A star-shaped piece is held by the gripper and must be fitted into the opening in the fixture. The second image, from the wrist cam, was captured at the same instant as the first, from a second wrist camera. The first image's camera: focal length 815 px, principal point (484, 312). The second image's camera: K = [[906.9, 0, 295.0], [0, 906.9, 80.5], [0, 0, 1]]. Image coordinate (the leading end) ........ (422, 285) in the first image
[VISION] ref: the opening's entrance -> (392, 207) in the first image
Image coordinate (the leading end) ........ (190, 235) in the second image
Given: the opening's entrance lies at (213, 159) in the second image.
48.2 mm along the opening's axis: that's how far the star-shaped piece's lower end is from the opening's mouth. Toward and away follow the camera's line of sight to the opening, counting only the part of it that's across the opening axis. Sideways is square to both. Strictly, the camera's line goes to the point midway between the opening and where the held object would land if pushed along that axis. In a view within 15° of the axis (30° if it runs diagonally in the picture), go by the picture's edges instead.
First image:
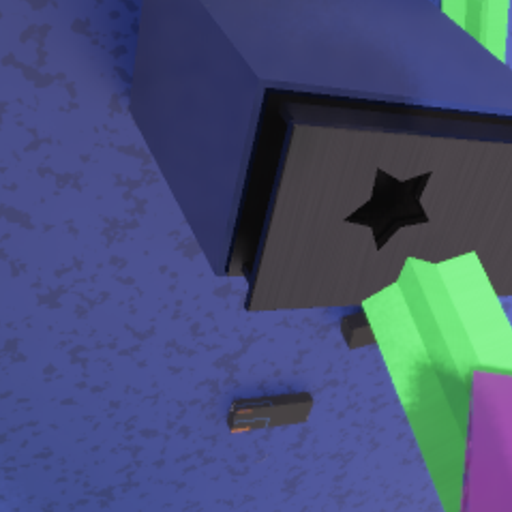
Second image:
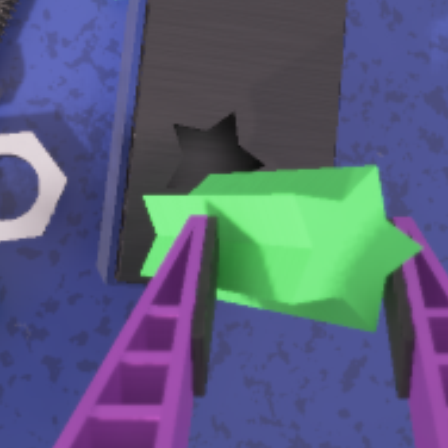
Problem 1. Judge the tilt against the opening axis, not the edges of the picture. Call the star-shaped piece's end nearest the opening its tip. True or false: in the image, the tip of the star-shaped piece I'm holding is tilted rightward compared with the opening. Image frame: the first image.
True

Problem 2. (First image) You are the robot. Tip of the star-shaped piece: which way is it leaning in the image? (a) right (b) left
a

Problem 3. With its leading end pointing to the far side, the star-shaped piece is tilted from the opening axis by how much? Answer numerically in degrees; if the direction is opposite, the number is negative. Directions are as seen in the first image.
-12.0

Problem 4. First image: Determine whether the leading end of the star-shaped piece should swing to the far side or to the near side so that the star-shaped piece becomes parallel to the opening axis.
far side

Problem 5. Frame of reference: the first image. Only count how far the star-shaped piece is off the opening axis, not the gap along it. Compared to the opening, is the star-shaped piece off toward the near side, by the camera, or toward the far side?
Toward the near side, 22.2 mm.

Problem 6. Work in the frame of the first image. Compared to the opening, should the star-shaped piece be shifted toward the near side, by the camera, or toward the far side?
Toward the far side, 22.2 mm.
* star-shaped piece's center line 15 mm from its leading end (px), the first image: (447, 342)
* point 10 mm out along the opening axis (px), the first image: (409, 227)
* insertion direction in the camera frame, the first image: [-0.51, -0.62, 0.59]
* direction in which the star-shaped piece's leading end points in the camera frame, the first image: [-0.39, -0.83, 0.41]
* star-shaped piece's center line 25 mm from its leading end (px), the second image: (243, 239)
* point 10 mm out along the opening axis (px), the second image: (218, 157)
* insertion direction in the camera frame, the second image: [-0.24, 0.15, 0.96]
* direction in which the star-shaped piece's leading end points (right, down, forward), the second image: [-0.51, 0.11, 0.85]
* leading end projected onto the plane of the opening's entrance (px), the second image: (168, 232)
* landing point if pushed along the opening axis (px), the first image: (335, 171)

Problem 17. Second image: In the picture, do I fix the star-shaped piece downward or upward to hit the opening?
Fix it upward in the picture.
